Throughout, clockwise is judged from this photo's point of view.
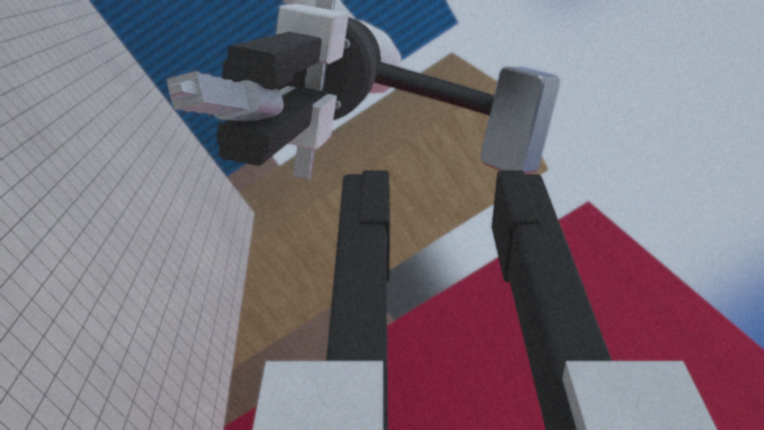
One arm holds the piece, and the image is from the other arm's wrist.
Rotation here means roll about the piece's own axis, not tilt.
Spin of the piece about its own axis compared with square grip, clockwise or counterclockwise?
Counterclockwise
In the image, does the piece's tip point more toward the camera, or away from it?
Toward
